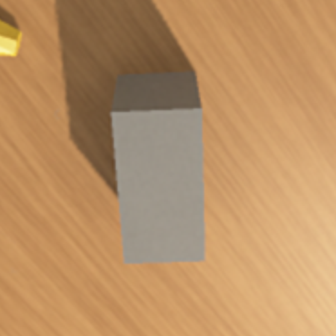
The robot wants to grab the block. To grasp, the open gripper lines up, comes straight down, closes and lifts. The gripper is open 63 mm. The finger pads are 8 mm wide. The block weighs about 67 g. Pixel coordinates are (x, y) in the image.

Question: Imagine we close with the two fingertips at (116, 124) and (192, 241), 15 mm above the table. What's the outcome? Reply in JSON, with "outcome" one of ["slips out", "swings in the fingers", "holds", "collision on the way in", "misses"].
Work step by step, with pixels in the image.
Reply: Way in: a finger hits the block at (120, 144).
Answer: {"outcome": "collision on the way in"}
